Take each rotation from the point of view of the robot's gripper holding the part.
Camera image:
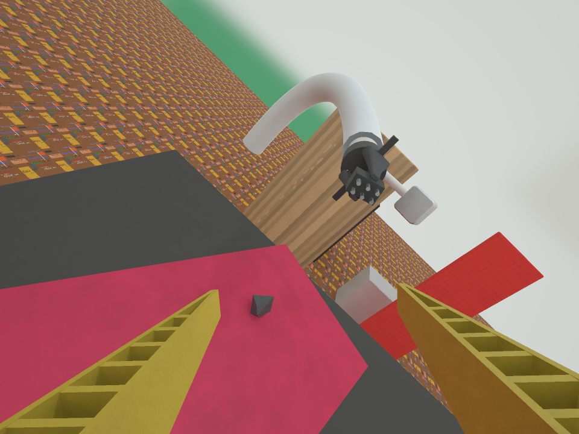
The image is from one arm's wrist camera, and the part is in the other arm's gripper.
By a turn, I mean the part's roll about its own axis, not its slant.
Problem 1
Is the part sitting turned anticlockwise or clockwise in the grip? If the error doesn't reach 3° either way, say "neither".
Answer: Clockwise
